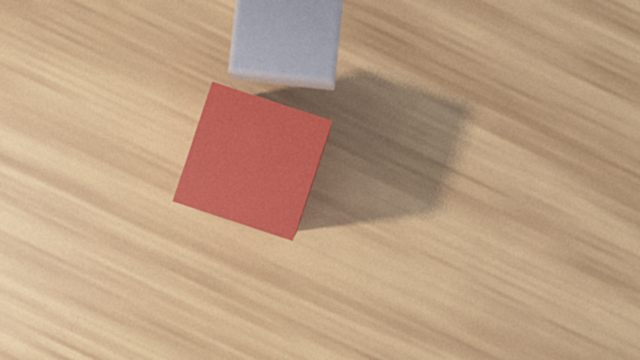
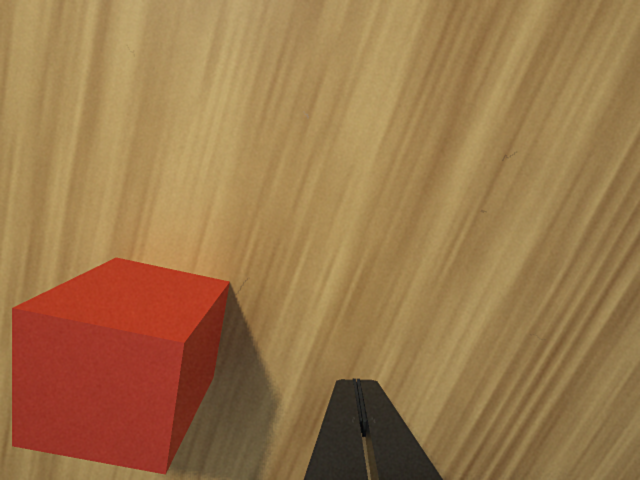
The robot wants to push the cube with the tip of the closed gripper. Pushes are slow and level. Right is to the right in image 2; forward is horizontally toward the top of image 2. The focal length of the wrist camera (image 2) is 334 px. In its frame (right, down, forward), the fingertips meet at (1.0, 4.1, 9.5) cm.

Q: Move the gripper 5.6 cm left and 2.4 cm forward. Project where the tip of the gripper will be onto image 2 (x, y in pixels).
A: (151, 307)

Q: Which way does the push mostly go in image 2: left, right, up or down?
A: left

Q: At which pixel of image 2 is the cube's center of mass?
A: (137, 351)

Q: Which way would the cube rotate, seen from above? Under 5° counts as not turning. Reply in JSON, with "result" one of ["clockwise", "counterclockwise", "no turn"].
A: {"result": "counterclockwise"}

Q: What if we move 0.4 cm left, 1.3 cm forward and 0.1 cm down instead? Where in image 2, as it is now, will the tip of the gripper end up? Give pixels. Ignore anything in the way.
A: (342, 344)
